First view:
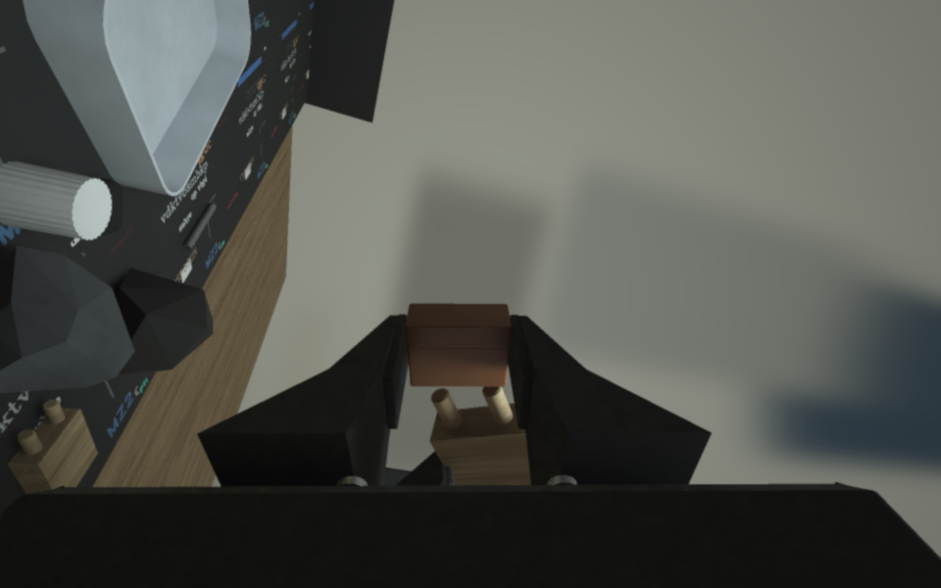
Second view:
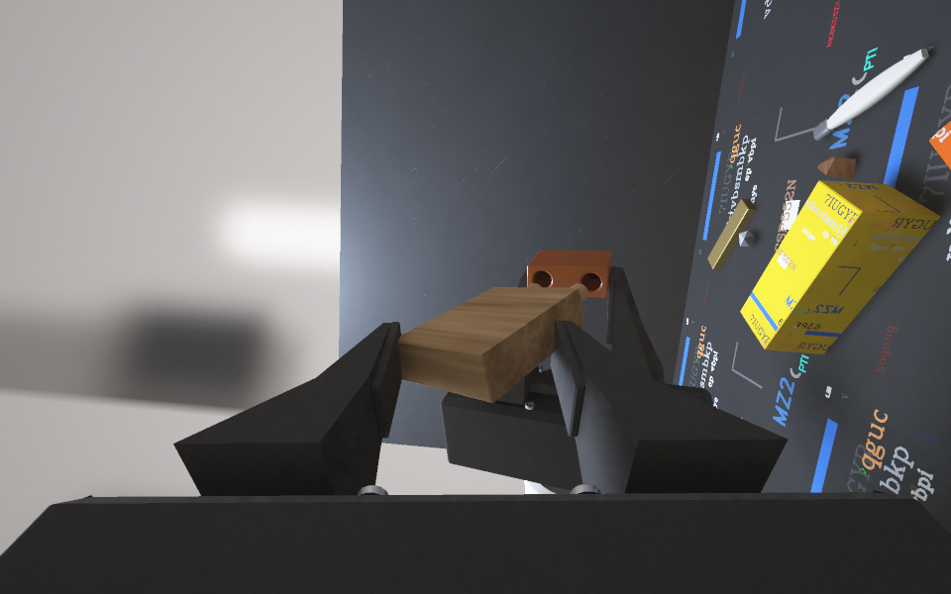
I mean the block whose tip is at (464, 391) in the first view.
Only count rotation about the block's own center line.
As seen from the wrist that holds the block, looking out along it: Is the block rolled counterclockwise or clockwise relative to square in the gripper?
Counterclockwise
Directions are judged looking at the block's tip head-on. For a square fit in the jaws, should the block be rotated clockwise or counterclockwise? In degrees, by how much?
Counterclockwise, 14 degrees
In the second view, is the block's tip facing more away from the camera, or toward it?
Away
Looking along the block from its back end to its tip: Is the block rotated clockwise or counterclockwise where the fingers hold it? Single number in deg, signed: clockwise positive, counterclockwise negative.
-14
